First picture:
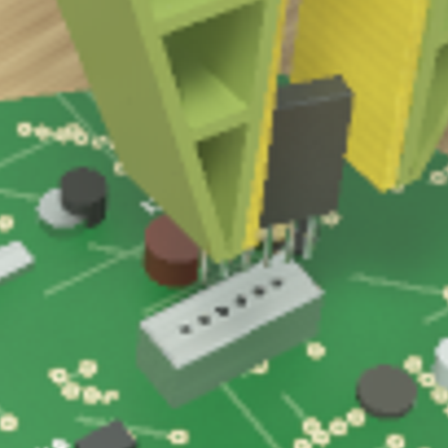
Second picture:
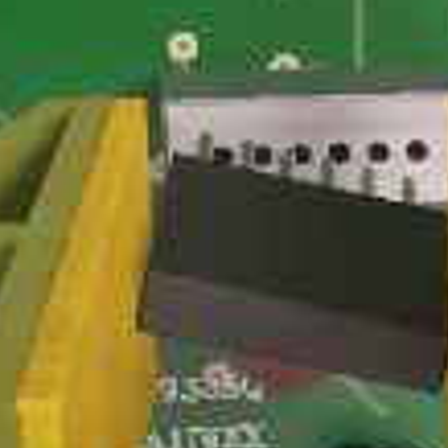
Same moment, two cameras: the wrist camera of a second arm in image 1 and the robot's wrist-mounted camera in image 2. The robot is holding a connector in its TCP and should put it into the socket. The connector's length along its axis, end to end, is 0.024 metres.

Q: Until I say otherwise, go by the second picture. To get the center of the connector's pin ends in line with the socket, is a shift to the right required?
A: yes
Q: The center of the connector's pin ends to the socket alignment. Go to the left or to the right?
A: right
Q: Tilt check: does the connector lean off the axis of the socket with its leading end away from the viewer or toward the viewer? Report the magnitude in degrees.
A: toward, 5°
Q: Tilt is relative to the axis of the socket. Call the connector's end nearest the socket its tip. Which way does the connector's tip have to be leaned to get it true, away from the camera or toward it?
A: Away
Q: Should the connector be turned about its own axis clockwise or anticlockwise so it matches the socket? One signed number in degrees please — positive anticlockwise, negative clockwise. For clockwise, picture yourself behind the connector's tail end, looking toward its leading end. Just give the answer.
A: 13
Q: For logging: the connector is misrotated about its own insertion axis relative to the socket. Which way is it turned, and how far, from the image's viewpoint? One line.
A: clockwise 13 degrees
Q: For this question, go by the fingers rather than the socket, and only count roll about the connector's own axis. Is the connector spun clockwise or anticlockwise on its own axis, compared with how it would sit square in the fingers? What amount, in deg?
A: clockwise, 13°
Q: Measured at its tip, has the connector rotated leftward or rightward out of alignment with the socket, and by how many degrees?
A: Rightward, 7°
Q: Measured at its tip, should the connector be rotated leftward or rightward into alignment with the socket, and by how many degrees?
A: Leftward, 7°
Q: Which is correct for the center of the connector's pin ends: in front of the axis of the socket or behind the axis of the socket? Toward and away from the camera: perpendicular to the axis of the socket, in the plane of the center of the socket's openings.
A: in front
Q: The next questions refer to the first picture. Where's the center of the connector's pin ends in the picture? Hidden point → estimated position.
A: (255, 268)
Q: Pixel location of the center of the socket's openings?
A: (232, 305)
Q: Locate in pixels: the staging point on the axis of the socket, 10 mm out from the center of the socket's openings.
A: (238, 249)
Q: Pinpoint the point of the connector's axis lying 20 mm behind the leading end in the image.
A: (273, 127)
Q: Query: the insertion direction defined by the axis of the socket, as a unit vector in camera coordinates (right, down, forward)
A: [-0.01, 0.61, 0.79]
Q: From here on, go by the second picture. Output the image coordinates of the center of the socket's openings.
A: (320, 154)
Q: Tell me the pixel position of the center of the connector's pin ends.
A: (308, 161)
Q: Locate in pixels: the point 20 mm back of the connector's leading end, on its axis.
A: (297, 300)
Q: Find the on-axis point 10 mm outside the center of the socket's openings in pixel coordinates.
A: (331, 198)
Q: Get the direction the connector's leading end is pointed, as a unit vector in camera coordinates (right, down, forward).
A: [0.00, -0.39, 0.92]
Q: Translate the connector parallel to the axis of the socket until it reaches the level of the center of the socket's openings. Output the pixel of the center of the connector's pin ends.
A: (300, 129)
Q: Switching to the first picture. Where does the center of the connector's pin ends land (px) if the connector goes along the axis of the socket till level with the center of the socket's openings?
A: (249, 311)
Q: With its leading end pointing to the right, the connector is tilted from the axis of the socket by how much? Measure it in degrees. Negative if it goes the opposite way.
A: 0
